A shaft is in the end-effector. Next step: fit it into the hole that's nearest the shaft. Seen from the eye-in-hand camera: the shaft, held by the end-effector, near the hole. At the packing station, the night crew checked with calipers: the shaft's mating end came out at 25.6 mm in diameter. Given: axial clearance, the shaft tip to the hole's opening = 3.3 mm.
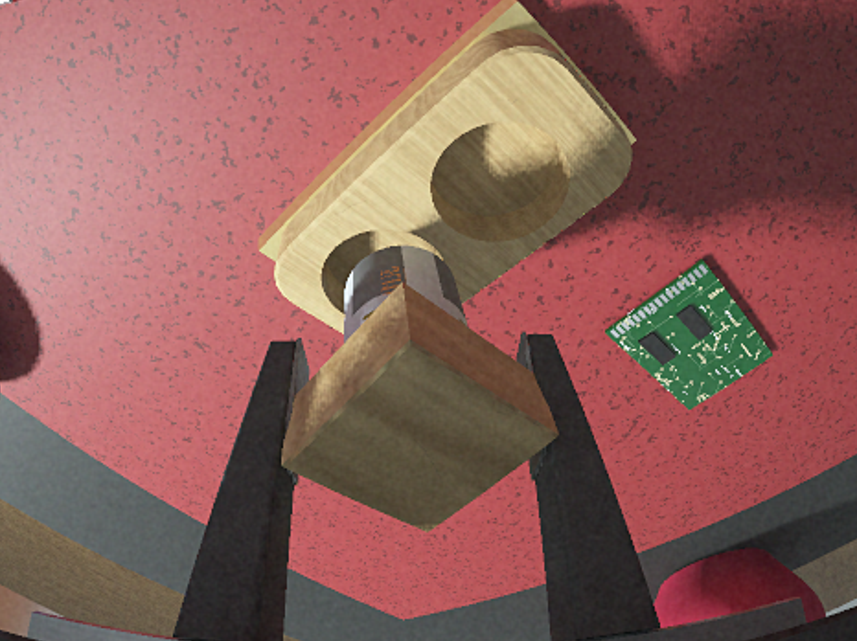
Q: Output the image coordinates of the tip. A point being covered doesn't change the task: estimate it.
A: (400, 290)

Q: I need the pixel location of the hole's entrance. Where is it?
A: (384, 280)

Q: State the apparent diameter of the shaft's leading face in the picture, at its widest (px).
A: 93 px

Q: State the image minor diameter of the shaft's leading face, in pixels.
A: 79 px

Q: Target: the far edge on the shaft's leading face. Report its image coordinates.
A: (401, 328)

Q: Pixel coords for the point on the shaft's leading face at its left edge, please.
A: (353, 292)

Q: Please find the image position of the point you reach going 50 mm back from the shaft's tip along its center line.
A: (420, 451)

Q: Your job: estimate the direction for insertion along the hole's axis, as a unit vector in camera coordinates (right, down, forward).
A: [-0.01, -0.70, 0.71]

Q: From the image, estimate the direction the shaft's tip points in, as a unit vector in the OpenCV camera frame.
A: [-0.05, -0.55, 0.83]

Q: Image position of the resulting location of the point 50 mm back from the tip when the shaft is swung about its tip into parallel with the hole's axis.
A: (406, 484)

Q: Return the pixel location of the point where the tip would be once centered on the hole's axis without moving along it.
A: (384, 290)

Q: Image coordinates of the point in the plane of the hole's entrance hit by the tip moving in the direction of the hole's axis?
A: (400, 281)

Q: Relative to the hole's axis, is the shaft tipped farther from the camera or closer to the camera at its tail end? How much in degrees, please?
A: Closer, 11 degrees

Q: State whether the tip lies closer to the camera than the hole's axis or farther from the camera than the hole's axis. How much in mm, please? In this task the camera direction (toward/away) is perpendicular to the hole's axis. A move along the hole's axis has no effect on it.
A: Farther, 0.3 mm

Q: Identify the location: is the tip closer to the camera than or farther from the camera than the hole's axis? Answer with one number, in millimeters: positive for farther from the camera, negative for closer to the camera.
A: +0.3

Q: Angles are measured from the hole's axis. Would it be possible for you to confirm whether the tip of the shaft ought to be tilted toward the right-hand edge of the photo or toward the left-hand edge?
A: It ought to be tilted toward the right-hand edge.

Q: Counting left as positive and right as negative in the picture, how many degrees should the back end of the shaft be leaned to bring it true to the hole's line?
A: 3°

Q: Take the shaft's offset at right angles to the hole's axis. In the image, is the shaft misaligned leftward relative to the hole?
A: No

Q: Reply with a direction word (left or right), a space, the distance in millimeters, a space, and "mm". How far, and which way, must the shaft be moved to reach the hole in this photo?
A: left 3.7 mm
